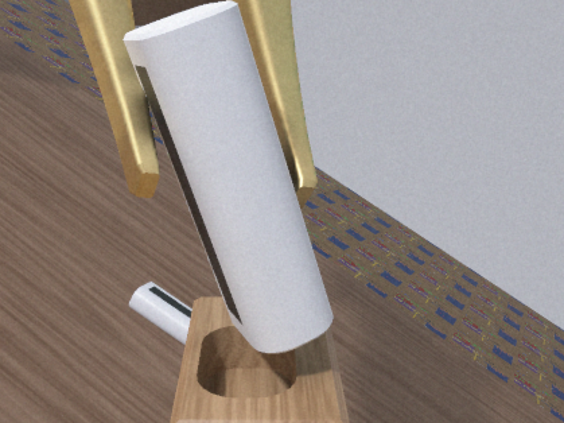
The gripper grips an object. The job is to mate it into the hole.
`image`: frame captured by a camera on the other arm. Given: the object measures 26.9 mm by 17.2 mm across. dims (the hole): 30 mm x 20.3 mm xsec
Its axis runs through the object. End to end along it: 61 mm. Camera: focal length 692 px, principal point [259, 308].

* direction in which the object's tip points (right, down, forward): [0.30, 0.84, 0.44]
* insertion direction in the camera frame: [0.00, 0.90, 0.44]
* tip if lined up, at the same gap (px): [247, 321]
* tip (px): [280, 320]
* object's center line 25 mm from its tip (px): [242, 210]
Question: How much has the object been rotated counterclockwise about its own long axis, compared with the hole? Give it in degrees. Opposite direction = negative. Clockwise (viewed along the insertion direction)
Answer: 21
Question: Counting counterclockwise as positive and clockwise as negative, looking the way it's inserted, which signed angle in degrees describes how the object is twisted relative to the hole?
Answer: 21°
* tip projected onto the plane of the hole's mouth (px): [280, 356]
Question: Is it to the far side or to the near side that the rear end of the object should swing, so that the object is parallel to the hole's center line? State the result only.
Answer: far side
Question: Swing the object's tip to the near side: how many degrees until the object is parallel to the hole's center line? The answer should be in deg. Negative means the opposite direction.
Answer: 2
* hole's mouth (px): [247, 358]
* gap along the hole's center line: 9 mm
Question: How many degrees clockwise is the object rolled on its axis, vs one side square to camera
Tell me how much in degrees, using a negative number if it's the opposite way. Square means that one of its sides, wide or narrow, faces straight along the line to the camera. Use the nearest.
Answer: -13
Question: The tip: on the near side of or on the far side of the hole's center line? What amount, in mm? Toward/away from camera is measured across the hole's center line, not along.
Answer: 1 mm to the far side
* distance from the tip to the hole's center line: 7 mm
